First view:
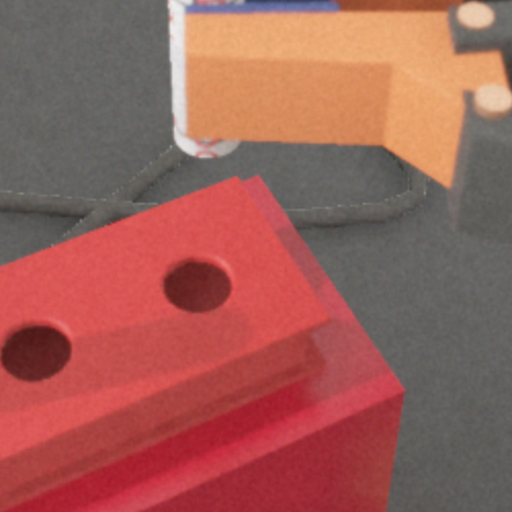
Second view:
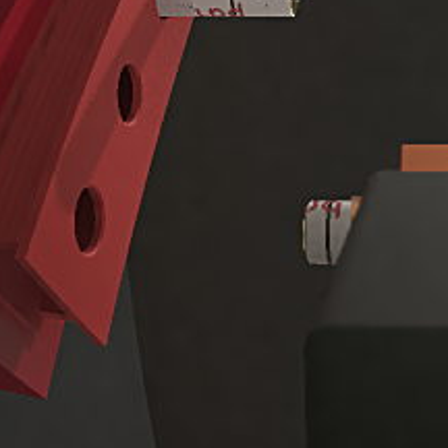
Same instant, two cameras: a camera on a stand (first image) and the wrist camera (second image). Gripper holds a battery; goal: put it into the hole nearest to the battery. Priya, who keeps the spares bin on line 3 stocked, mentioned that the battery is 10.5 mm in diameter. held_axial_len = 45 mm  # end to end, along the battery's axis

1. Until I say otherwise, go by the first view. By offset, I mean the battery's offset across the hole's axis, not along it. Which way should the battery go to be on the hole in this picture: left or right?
left
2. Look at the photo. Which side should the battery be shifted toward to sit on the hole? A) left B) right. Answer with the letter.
A
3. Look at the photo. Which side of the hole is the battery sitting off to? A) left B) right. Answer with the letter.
B
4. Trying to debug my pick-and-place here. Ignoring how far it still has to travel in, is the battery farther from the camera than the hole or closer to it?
Closer
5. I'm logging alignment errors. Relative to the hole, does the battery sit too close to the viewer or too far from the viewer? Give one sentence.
It sits too close to the viewer.
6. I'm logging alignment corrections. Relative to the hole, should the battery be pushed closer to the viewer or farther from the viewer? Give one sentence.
It should be pushed farther from the viewer.
